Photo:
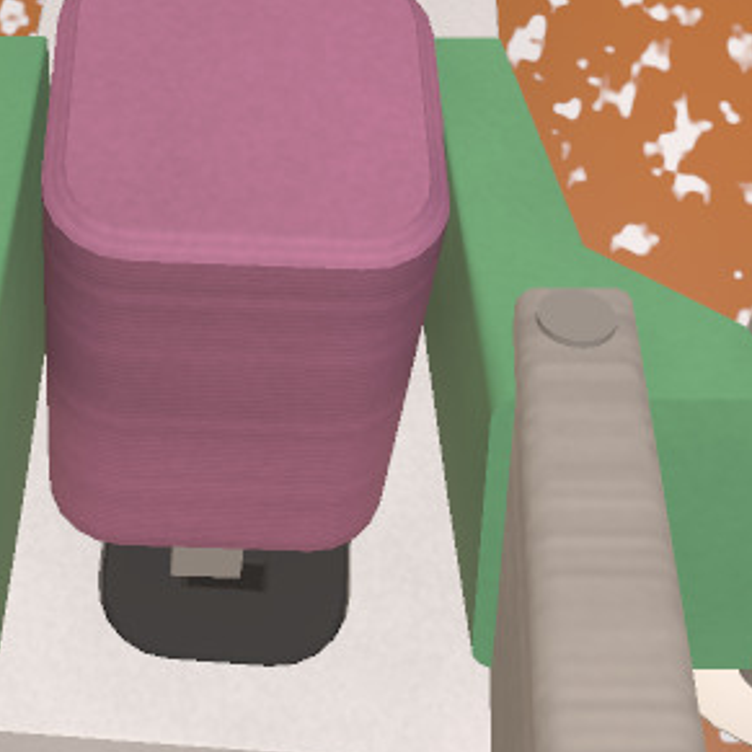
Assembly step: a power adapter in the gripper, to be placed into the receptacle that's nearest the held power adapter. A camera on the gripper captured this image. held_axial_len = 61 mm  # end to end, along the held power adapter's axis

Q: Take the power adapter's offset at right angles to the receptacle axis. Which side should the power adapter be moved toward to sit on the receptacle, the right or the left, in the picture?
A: right
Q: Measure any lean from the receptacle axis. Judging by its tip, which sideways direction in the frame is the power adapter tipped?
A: Left
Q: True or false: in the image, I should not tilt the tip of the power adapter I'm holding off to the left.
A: True
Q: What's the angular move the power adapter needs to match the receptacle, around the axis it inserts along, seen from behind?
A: 3.3 degrees clockwise
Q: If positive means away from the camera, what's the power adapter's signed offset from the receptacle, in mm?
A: -2.5 mm
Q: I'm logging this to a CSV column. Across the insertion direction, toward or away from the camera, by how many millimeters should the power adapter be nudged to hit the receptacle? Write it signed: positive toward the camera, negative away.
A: -2.5
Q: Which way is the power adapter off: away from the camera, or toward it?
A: toward
